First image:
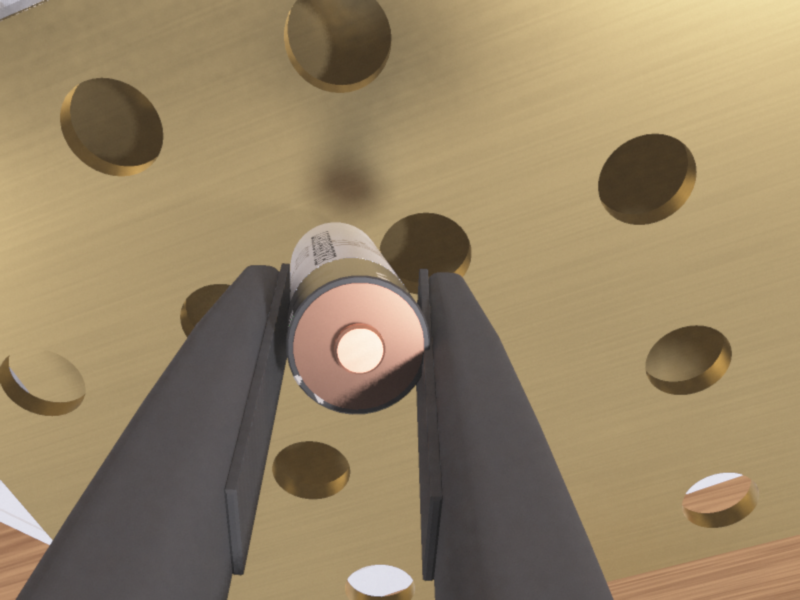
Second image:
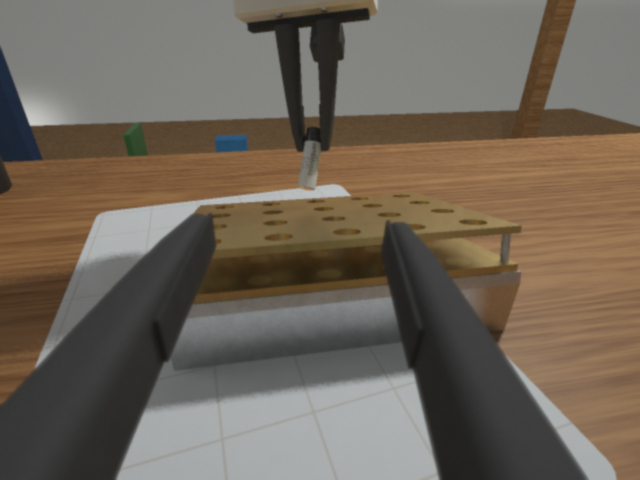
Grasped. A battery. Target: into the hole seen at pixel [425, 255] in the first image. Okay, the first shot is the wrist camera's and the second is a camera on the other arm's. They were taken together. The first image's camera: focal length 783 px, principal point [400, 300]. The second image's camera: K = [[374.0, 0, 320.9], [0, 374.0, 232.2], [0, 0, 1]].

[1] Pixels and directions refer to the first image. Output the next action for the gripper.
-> Swing the battery's back end 6° to the left and 19° further from the camera, pivoting on its tip. Shift the battery 15 mm to the right and 5 mm further from the camera. Then guide it straight in.
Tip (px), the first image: [335, 266]
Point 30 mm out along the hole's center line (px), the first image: [431, 348]
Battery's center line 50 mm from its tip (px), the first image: [359, 347]
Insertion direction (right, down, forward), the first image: [-0.01, -0.51, 0.86]
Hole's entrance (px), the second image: [323, 208]
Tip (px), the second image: [306, 188]
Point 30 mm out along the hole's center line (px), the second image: [322, 171]
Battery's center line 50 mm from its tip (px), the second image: [315, 129]
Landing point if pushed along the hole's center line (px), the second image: [307, 207]
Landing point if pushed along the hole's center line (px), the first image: [341, 225]

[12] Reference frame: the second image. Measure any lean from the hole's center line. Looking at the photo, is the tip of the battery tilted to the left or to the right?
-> To the left.

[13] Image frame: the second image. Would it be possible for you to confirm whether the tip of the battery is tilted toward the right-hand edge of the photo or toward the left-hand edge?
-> It is tilted toward the left-hand edge.
